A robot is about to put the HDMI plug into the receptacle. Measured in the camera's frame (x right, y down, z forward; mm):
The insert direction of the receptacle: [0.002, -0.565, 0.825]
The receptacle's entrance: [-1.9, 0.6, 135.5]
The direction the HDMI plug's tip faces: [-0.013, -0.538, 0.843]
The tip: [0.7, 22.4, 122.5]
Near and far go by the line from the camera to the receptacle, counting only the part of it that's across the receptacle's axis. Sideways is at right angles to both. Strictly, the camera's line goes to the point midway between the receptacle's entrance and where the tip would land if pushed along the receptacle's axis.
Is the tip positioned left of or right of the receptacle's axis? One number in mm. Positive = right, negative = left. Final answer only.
2.8
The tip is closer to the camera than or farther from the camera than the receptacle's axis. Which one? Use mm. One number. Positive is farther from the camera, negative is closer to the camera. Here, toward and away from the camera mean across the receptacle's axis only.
10.7
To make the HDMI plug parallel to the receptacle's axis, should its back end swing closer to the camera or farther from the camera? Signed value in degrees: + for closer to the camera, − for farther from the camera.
-2
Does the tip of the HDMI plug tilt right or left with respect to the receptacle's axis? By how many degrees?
Left, 1°
